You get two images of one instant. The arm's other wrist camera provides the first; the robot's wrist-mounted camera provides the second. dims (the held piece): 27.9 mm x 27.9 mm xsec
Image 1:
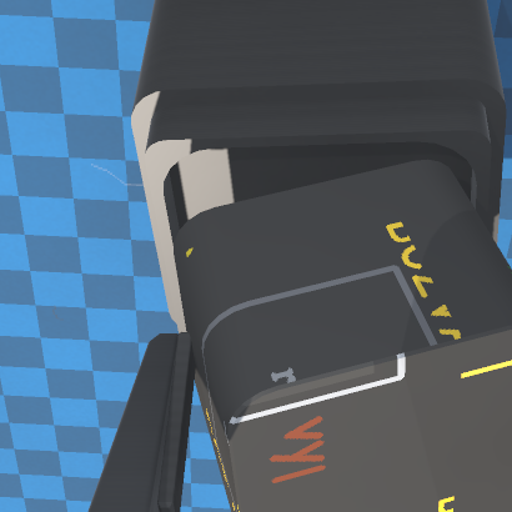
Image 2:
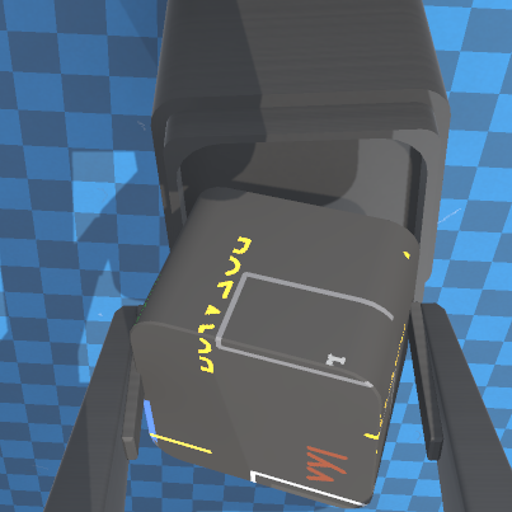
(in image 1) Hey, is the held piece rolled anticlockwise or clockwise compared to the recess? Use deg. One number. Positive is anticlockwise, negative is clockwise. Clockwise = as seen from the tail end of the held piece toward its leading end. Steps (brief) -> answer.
Across its leading end, its midline runs from [184, 319] to [451, 253]
Matched to the recess, that would run from [184, 321] to [451, 252]
So it's rolled about 1° clockwise
=> -1
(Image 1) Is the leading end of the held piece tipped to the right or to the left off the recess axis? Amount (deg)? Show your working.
Leading end at [320, 286]
20 mm back along its center line: [388, 447]
If it were straight, that would be at [319, 459]
The difference has a component of 69.6 px to the right
At about 11.56 px/mm, that's 69.6 / 11.56 = 6.0 mm
Its tail end leans asin(6.0 / 20) = 17° that way, so its leading end points to the left
=> Left, 17 deg
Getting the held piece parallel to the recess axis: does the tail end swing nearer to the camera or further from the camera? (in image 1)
Further
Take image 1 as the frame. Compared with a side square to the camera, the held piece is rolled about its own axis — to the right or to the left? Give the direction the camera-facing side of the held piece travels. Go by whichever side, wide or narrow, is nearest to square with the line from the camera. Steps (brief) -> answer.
Across its leading end, its midline runs from [184, 319] to [451, 253]
Square to the camera, that would run from [191, 340] to [449, 231]
So it's rolled about 14° to the right
=> Right
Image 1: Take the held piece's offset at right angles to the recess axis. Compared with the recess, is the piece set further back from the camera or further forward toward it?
Further forward
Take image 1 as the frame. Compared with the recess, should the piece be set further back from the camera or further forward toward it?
Further back
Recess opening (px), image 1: [322, 256]
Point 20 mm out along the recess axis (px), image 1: [321, 415]
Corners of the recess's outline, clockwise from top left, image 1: [155, 150], [479, 139], [468, 349], [193, 353]
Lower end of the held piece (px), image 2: [304, 278]
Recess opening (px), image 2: [301, 231]
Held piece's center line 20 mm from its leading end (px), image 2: [257, 408]
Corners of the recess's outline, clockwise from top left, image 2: [172, 145], [431, 136], [413, 305], [194, 309]
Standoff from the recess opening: 6.2 mm
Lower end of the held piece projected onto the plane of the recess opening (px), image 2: [302, 243]
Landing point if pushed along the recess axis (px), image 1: [320, 241]
